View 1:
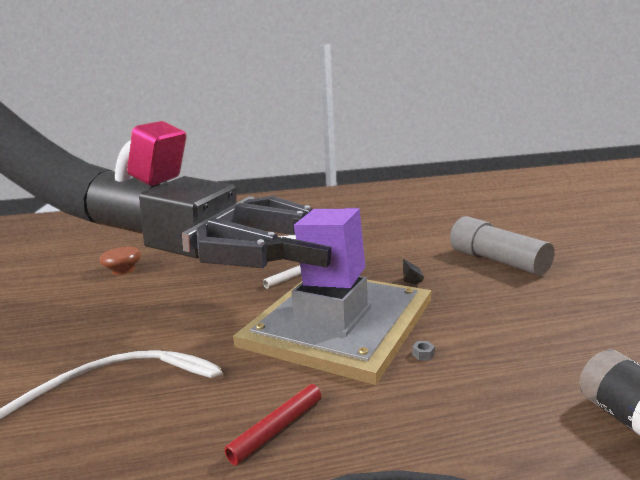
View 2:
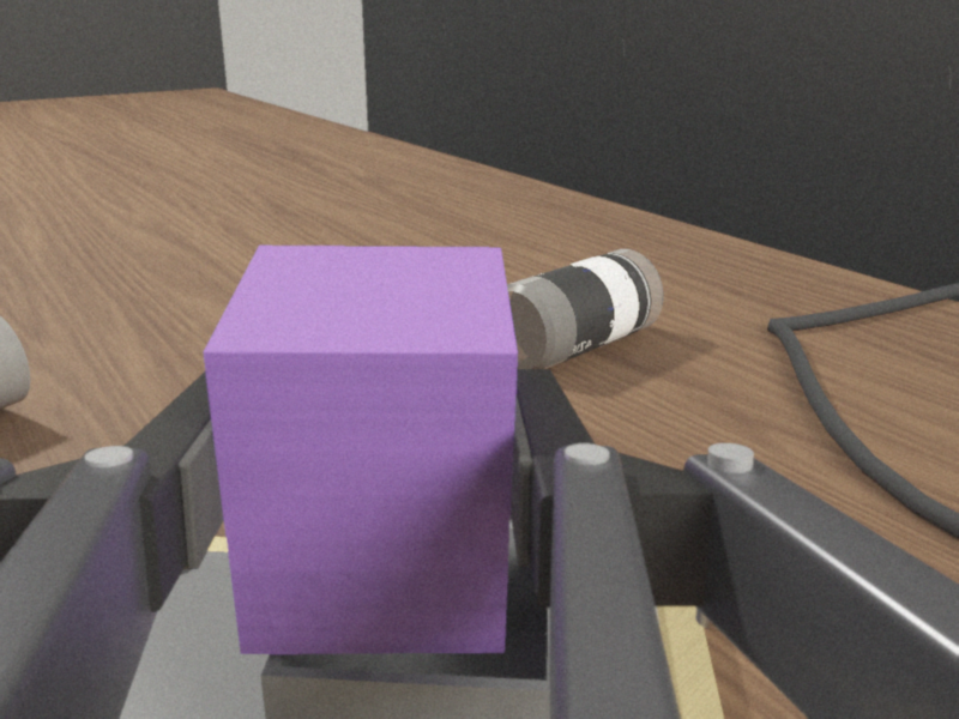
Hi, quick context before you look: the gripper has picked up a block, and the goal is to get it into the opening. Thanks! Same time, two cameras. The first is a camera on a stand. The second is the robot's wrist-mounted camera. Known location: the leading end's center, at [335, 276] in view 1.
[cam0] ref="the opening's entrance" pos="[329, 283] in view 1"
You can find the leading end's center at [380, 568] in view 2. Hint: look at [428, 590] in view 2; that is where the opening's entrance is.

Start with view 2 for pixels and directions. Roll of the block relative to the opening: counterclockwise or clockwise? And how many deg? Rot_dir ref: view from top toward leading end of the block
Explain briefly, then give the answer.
Across its leading end, its midline runs from [263, 569] to [497, 568]
Matched to the opening, that would run from [266, 561] to [497, 576]
So it's rolled about 6° counterclockwise
So: Counterclockwise, 6°
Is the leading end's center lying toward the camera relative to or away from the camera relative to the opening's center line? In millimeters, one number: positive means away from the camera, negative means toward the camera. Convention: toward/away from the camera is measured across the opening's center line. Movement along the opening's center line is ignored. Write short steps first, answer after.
View 2: leading end at [380, 568], opening at [428, 590]
View 1: leading end at [335, 276], opening at [329, 283]
Let g be the gap along the axis, d the offset away from view 2's camera, and s the offset to the right in view 2
s ≈ -7.2 mm
In view 2 it looks 3.6 mm out along the axis: 0.81 g + 0.59 d + 0.02 s = 3.6
In view 1 it looks 4.0 mm across the axis (right is positive): 0.95 d - 0.31 s = 4.0
Solving: g = 3.3 mm, d = 1.9 mm
So: +1.9
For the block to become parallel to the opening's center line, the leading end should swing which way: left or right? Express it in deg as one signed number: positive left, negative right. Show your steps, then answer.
Leading end at [380, 568]
30 mm back along its center line: [375, 398]
If it were straight, that would be at [372, 391]
The difference has a component of 3.5 px right
At about 7.14 px/mm, that's 3.5 / 7.14 = 0.5 mm
Its top leans asin(0.5 / 30) = 1° that way, so its leading end points left
So: -1
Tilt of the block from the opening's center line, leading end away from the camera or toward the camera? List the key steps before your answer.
If it were straight, the block would be seen about 55° from end-on
It's seen about 51° from end-on
Its top leans 55 - 51 = 4° toward the camera, so its leading end points away from the camera
So: Away
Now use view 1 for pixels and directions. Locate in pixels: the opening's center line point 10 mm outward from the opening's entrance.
[329, 271]
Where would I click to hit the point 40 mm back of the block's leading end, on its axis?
[328, 224]
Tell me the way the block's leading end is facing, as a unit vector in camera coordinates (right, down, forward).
[0.13, 0.93, 0.33]
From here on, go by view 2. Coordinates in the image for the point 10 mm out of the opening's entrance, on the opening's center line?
[426, 535]
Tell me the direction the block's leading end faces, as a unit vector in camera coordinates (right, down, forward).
[-0.02, 0.89, 0.45]
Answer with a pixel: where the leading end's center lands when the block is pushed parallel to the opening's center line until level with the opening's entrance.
[381, 586]
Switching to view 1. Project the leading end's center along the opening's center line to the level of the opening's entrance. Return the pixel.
[335, 280]
